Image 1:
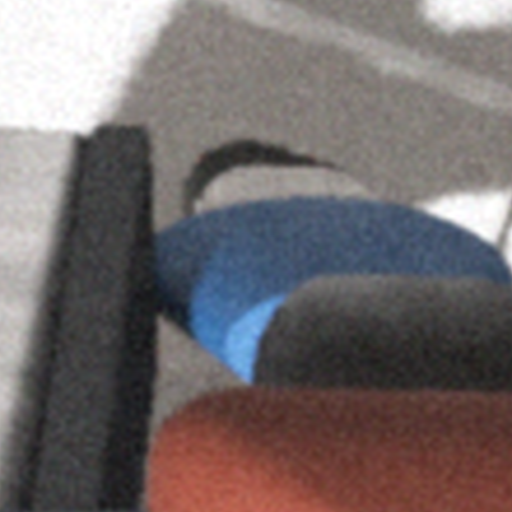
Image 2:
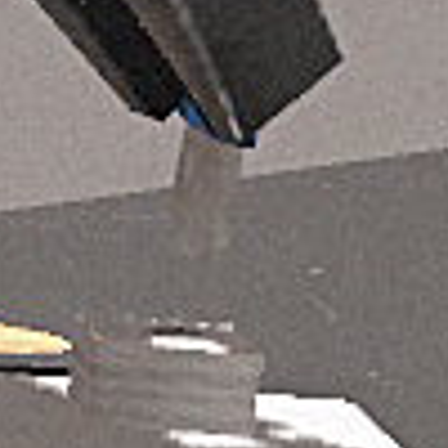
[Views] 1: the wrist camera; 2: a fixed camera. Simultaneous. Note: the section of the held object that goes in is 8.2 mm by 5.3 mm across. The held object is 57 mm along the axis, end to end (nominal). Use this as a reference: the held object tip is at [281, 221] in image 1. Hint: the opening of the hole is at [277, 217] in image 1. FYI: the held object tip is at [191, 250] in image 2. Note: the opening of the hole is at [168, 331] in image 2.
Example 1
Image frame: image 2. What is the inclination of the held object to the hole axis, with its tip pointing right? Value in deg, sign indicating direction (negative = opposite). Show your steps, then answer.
Tip at [191, 250]
10 mm back along its center line: [211, 157]
If it were straight, that would be at [202, 154]
The difference has a component of 8.8 px right
At about 9.63 px/mm, that's 8.8 / 9.63 = 0.9 mm
Its tail end leans asin(0.9 / 10) = 5° that way, so its tip points left
Answer: -5

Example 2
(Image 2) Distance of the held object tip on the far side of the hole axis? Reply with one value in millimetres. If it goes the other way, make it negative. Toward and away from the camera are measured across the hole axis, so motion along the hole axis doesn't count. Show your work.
Tip at [191, 250], hole at [168, 331]
Gap along the axis ≈ 8.6 mm
Pushed straight in, it lands at [182, 332]
Its miss has a component of 0.2 px to the far side
Scale that way ≈ 1.15 px/mm
Offset = 0.2 / 1.15 = 0.2 mm
Answer: 0.2

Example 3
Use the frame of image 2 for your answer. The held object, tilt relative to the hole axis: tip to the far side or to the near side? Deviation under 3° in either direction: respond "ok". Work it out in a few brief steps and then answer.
If it were straight, the held object would be seen about 84° from end-on
It's seen about 76° from end-on
Its tail end leans 84 - 76 = 8° to the near side, so its tip points to the far side
Answer: Far side

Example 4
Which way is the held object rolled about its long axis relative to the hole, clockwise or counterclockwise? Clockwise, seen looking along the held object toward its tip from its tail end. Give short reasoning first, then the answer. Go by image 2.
Across its tip, its midline runs from [173, 248] to [209, 251]
Matched to the hole, that would run from [172, 246] to [211, 253]
So it's rolled about 16° counterclockwise
Answer: Counterclockwise
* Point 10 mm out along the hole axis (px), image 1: [268, 258]
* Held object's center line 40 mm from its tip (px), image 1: [468, 454]
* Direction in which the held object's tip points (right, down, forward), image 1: [-0.20, -0.17, 0.96]
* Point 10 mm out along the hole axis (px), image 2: [179, 235]
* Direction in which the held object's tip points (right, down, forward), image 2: [-0.21, 0.97, 0.10]
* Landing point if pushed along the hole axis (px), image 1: [288, 188]

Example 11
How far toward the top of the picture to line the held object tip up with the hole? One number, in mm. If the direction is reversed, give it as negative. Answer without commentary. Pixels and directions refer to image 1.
-1.4

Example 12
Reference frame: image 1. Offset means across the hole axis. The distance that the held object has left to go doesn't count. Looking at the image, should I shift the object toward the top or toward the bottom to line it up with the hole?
Shift it toward the bottom of the image.

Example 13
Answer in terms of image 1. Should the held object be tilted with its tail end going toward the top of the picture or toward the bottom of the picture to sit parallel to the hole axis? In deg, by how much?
Down, 1°
